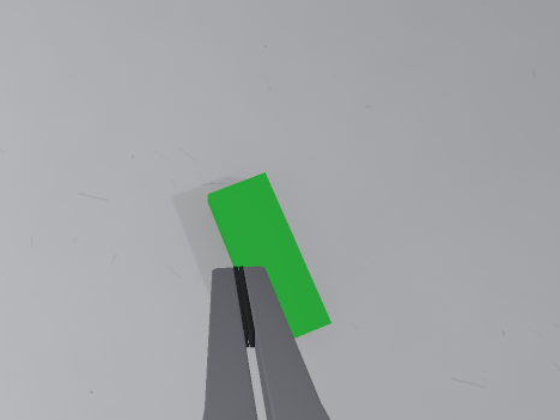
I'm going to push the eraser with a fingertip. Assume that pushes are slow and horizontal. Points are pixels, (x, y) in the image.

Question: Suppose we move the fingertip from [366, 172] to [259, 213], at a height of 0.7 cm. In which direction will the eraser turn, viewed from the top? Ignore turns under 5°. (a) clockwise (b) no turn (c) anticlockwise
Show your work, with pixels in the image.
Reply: In the image, it goes mostly left.
The center of mass is at [265, 258].
The push's line passes above the center of mass.
Pushing left, above the center of mass, turns it counterclockwise.
Answer: c
